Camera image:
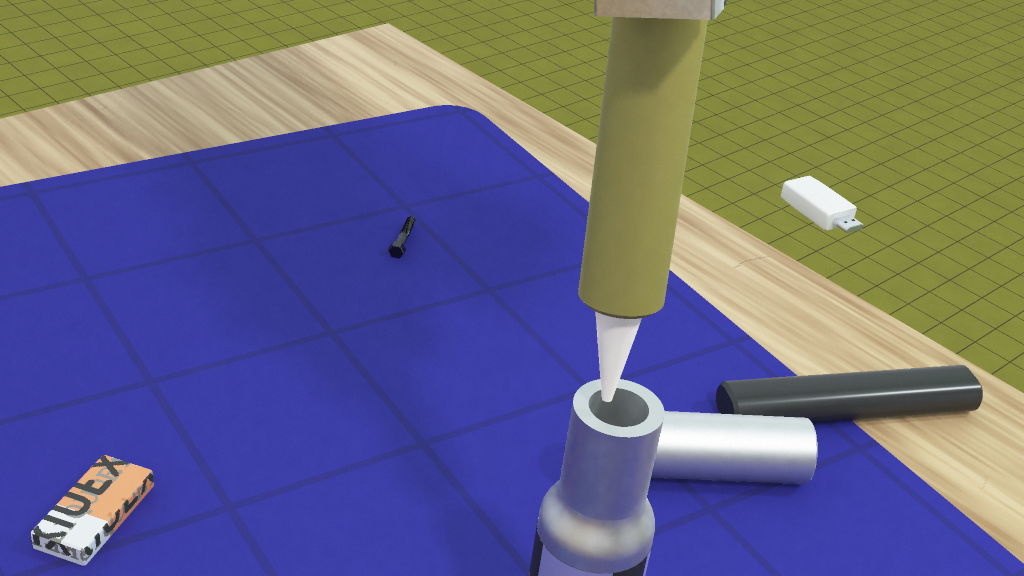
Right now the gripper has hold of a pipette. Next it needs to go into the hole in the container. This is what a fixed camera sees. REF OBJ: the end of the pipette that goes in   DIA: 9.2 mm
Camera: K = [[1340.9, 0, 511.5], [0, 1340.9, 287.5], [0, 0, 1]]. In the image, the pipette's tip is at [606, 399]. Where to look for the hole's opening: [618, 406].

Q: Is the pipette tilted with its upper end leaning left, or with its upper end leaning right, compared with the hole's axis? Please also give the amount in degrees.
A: left, 2 degrees
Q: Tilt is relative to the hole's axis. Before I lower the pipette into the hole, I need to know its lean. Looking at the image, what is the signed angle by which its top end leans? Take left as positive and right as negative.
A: 2°
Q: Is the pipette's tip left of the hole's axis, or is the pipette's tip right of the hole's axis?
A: left
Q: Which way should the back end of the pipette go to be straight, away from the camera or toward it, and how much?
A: Toward the camera, 9 degrees.
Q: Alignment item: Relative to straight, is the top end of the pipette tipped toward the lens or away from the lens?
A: The top end is tipped 9° away from the lens.
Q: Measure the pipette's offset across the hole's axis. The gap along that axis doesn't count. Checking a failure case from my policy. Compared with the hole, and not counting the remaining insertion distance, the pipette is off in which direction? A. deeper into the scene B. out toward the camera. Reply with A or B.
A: B
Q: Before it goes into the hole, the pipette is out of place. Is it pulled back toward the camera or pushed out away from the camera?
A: Pulled back
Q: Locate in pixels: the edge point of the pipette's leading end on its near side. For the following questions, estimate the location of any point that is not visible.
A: [606, 401]
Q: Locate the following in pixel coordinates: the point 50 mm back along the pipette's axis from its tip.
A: [643, 139]
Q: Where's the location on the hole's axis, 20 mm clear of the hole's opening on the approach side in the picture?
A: [635, 319]
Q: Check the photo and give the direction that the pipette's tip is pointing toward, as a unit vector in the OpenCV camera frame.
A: [-0.09, 0.90, 0.42]
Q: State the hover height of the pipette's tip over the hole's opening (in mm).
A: 3 mm
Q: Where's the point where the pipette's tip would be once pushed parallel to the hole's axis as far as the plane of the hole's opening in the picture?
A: [604, 413]
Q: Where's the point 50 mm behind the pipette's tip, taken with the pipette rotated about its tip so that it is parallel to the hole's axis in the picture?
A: [651, 159]
